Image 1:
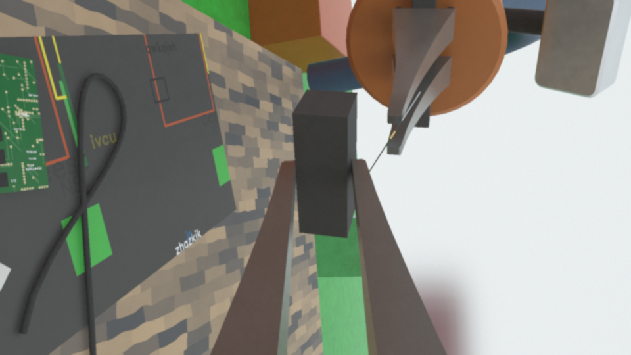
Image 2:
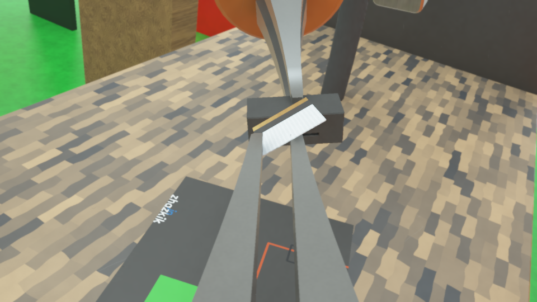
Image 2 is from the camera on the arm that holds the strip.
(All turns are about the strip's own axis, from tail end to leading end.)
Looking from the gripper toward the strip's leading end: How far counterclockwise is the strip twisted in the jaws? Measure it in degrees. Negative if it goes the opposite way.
29
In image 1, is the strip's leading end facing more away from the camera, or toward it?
toward
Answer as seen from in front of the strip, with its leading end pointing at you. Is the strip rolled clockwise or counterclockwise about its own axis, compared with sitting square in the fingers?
clockwise
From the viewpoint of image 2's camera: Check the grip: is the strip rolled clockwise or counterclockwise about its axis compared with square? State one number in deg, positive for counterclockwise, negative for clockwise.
29
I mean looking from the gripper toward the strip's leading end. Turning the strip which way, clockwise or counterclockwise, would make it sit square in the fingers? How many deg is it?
29° clockwise
